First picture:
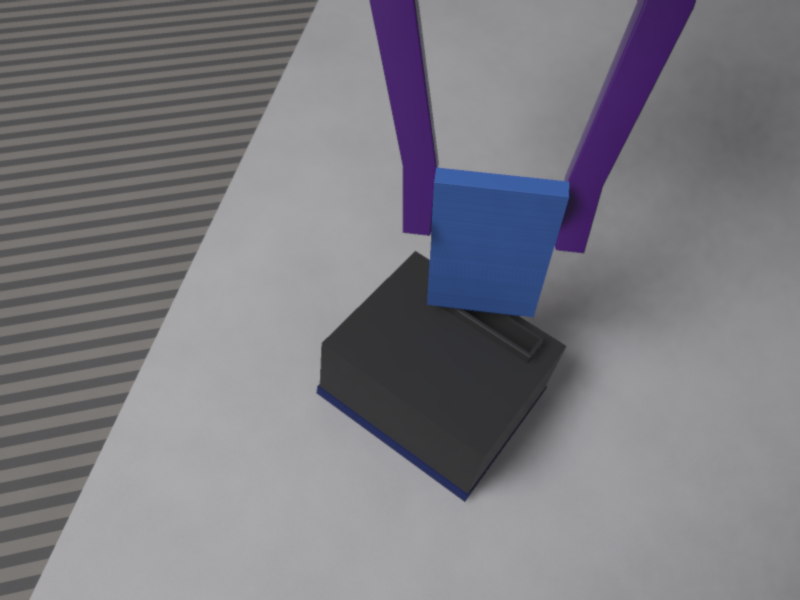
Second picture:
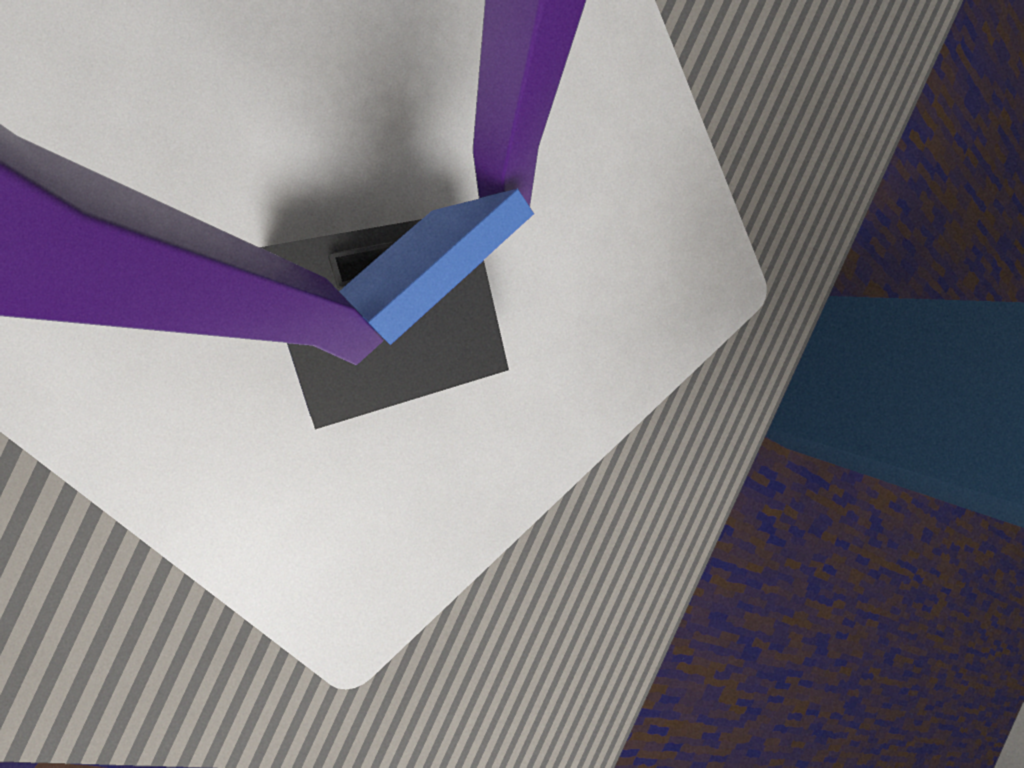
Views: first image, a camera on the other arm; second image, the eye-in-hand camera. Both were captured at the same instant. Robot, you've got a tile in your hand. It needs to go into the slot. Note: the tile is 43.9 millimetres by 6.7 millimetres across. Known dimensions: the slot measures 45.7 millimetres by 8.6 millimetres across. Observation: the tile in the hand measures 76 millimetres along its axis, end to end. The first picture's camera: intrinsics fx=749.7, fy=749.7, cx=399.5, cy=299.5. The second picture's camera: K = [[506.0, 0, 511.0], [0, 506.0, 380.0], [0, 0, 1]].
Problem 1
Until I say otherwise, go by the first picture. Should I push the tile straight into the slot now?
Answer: Not yet. Tilt the tile's tail end 4.3 deg right and 6.5 deg to the far side, pivoting on its tip. Twist it 28.6 deg clockwise, as seen from its tail end. Shift the tile 0.0044 m right and 0.0012 m to the near side. Then guide it straight in.

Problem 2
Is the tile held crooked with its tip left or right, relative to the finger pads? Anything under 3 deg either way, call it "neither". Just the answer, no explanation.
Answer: neither
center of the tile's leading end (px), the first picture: (480, 304)
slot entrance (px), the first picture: (488, 316)
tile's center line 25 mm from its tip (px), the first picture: (486, 270)
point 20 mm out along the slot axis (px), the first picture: (498, 287)
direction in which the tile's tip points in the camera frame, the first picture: [0.00, 0.53, 0.85]
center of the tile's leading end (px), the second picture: (392, 258)
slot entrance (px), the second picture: (402, 257)
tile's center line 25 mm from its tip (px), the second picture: (406, 260)
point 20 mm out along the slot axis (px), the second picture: (414, 249)
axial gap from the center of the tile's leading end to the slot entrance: 0.0045 m
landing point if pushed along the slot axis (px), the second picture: (390, 259)
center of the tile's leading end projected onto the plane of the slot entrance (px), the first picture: (478, 310)
